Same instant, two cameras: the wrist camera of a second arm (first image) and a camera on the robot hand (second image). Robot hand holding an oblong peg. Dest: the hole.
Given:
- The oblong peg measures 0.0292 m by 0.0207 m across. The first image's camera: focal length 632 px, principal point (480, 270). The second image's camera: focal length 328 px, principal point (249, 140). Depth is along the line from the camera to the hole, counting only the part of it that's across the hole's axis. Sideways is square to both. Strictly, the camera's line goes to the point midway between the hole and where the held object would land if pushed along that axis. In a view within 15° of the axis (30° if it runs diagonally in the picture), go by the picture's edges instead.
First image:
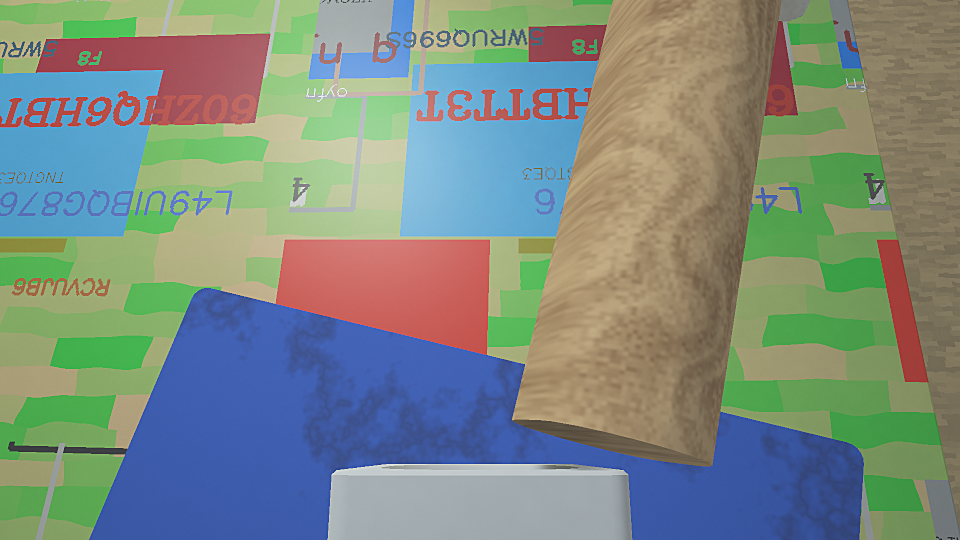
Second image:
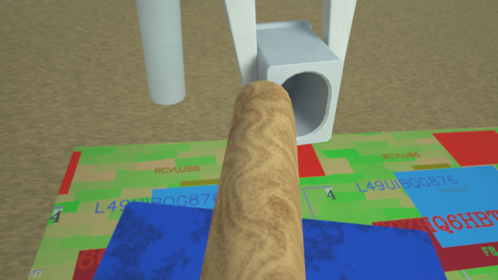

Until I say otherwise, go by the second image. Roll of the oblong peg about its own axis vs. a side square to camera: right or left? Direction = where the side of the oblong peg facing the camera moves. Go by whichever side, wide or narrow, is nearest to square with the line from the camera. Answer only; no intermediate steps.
Left
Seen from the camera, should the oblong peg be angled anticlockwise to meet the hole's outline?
No
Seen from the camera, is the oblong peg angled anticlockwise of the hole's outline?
Yes
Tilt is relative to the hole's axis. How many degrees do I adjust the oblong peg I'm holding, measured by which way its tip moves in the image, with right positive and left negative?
-14°
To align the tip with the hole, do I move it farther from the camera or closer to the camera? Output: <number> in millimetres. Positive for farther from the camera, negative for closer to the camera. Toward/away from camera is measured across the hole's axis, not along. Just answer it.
7
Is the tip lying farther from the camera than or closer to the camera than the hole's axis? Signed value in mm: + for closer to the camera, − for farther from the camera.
7
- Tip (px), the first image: (603, 441)
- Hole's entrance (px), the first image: (480, 466)
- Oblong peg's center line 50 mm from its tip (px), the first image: (671, 98)
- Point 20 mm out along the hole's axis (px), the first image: (480, 308)
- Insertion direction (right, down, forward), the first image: [0.00, 0.96, -0.28]
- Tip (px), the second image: (265, 114)
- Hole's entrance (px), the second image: (302, 108)
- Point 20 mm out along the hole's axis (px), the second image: (319, 138)
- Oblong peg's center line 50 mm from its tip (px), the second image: (259, 222)
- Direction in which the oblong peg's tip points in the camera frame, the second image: [0.07, -0.62, 0.78]
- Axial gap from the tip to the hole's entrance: 3 mm
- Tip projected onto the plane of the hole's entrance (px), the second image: (263, 110)
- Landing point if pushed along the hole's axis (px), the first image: (604, 466)
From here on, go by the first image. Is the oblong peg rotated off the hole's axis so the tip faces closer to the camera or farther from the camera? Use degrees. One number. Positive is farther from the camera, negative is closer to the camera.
-2
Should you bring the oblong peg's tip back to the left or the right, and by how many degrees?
The right, 15°
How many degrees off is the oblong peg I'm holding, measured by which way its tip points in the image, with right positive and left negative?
-15°
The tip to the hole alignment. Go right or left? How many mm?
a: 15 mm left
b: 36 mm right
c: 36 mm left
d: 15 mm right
a
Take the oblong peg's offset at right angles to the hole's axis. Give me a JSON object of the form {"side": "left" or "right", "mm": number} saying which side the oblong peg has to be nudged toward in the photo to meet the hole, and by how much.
{"side": "left", "mm": 15}
